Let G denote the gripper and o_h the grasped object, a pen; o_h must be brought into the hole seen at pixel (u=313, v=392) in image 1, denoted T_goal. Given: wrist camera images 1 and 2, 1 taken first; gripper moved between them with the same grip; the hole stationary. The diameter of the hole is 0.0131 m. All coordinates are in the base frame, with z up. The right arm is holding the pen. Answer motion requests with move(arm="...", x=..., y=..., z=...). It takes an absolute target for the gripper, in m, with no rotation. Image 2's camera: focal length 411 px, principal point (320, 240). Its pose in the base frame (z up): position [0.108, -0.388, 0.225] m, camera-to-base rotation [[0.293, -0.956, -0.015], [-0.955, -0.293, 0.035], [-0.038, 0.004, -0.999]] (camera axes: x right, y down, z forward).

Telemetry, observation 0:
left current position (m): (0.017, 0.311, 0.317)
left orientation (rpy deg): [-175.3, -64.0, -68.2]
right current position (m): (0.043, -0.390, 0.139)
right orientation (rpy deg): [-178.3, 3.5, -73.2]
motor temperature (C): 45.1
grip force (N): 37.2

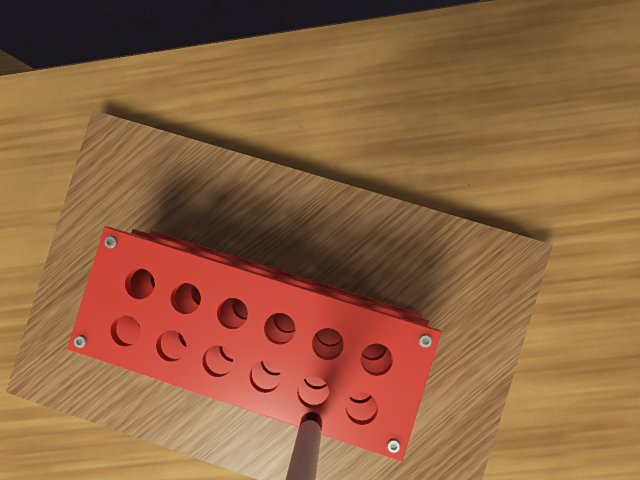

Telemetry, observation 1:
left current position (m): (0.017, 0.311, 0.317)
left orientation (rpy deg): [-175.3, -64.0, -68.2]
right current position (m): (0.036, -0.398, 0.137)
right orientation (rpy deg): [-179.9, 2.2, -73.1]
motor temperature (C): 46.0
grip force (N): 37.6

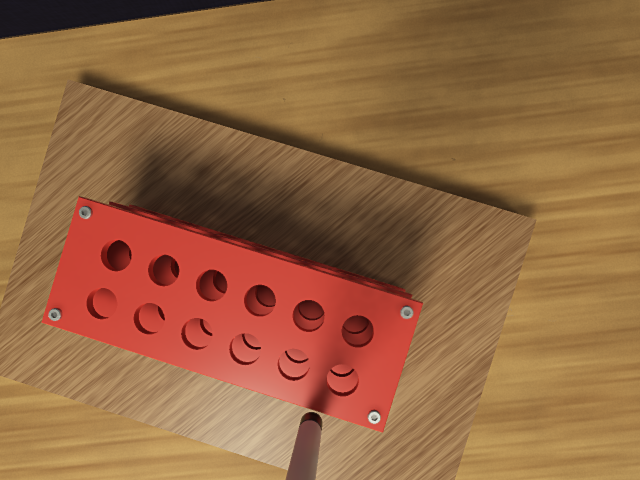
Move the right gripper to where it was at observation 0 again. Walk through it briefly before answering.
Now at (0.036, -0.398, 0.137)
Move by (0.007, 0.008, 0.002)
x: 0.036 + 0.007 = 0.043
y: -0.398 + 0.008 = -0.390
z: 0.137 + 0.002 = 0.139
Final answer: move(arm="right", x=0.043, y=-0.390, z=0.139)

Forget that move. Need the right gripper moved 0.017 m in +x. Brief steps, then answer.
Now at (0.036, -0.398, 0.137)
Move by (0.017, 0.000, 0.000)
x: 0.036 + 0.017 = 0.053
y: -0.398 + 0.000 = -0.398
z: 0.137 + 0.000 = 0.137
Final answer: move(arm="right", x=0.053, y=-0.398, z=0.137)
